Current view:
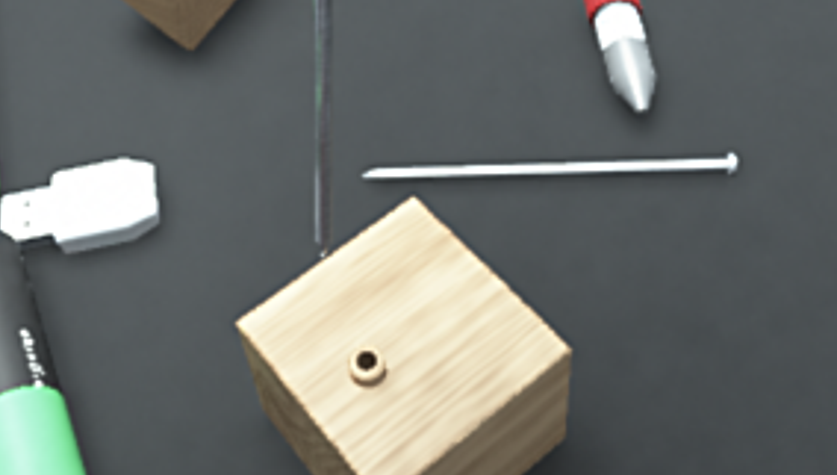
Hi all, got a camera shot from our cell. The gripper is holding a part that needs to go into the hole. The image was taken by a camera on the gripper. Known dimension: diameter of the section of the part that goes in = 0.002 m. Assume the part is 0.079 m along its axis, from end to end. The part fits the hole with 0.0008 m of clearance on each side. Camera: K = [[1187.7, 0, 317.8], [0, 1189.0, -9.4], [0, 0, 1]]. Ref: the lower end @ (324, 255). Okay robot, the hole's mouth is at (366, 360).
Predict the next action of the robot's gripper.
Tilt the part's rear end 7° to the left and 8° nearer to the camera, pivoting on its lower end. Shift the part 3.4 mm to the right and 2.4 mm further from the camera. Then slide it straight in.

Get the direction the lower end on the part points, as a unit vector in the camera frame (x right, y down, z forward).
[0.01, 0.81, 0.59]

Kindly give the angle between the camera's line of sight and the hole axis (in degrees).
28°

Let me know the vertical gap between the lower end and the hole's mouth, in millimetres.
35.8 mm

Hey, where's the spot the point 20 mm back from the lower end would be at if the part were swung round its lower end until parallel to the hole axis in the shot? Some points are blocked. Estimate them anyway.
(308, 168)

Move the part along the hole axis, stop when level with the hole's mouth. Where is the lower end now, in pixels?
(348, 378)

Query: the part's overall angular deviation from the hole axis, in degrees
10°
